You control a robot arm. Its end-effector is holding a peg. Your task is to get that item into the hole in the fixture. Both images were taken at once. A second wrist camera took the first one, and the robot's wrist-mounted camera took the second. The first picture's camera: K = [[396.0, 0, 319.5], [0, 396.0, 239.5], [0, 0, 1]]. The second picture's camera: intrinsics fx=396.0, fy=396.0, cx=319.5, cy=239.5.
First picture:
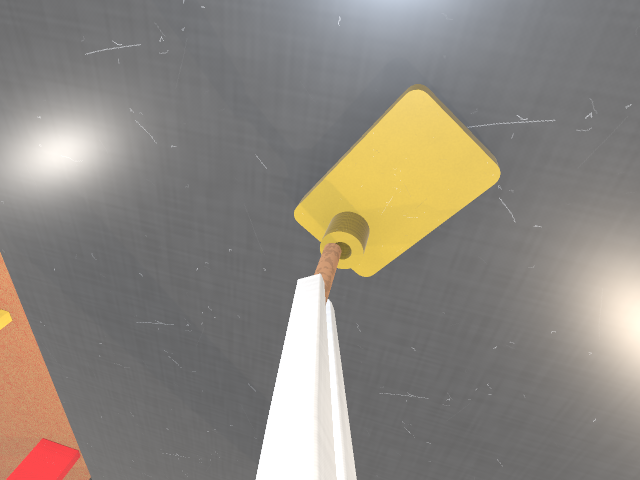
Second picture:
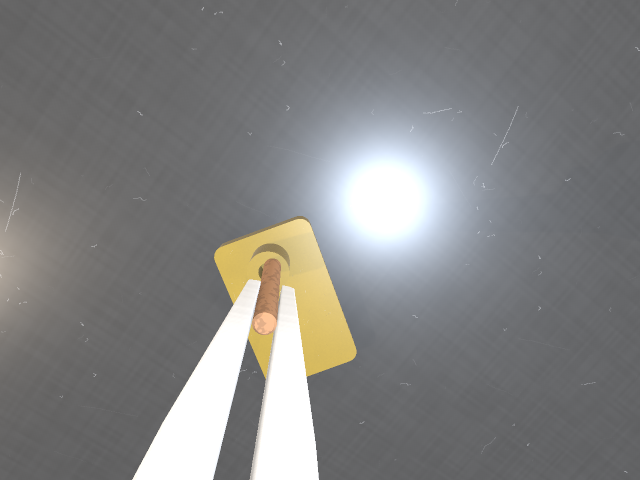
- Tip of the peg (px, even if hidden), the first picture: (332, 249)
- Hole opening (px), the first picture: (341, 250)
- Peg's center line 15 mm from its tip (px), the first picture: (326, 269)
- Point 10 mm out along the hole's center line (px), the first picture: (336, 264)
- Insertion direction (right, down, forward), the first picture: [0.24, -0.51, 0.82]
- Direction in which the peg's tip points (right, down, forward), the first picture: [0.20, -0.48, 0.85]
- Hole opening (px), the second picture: (268, 272)
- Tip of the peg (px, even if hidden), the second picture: (272, 265)
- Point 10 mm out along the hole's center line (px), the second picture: (266, 278)
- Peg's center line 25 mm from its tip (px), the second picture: (269, 286)
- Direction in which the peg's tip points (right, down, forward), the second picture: [-0.07, -0.25, 0.96]
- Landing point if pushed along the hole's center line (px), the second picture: (272, 265)
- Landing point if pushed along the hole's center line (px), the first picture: (333, 249)

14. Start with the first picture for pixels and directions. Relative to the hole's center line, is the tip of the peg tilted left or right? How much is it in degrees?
1.9° left

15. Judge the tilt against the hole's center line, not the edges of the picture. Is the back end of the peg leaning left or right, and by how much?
Right, 1.9°

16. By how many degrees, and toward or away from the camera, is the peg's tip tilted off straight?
3.1 degrees, away from the camera.
